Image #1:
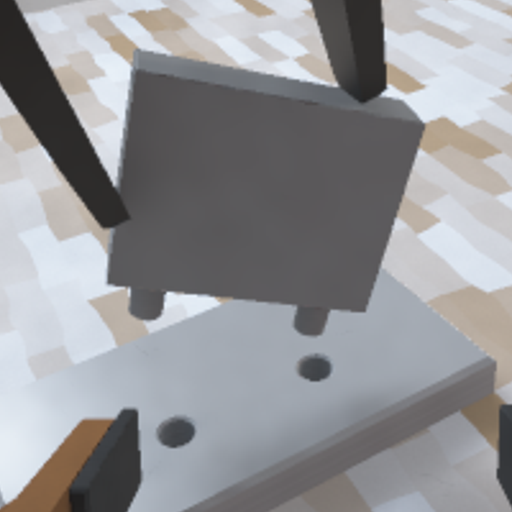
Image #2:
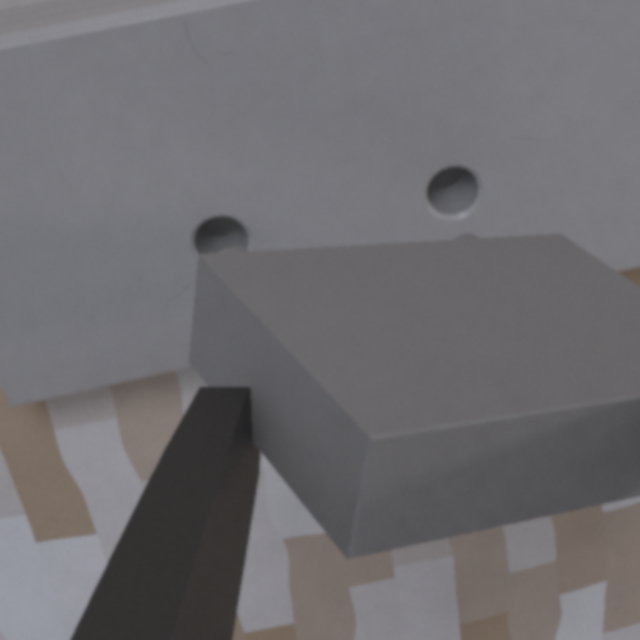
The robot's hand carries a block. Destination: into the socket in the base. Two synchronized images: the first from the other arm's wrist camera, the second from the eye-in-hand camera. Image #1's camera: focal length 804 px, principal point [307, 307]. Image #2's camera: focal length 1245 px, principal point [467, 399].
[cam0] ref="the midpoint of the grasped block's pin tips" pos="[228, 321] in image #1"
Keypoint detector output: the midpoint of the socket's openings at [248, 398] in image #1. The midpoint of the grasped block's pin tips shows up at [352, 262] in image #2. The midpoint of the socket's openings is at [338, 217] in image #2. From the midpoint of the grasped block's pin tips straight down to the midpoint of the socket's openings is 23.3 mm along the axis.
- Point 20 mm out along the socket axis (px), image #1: [239, 341]
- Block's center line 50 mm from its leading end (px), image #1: [272, 128]
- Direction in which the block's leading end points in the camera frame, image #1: [-0.24, 0.84, 0.48]
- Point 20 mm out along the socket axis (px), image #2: [355, 276]
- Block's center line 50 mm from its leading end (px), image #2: [533, 421]
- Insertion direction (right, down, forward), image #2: [-0.21, -0.58, 0.79]
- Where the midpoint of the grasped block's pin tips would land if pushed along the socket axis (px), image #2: [333, 194]
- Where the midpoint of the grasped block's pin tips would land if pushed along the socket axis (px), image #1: [240, 388]
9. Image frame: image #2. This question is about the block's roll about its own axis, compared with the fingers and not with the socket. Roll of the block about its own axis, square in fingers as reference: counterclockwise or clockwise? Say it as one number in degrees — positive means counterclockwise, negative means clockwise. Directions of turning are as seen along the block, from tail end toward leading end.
-13
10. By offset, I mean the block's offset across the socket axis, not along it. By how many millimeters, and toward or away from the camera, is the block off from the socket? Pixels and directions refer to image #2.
4.6 mm toward the camera.
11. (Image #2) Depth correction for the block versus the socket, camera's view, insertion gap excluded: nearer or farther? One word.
farther
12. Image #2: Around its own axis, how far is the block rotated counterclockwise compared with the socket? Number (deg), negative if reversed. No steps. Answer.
-20
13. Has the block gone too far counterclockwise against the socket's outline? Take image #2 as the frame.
No
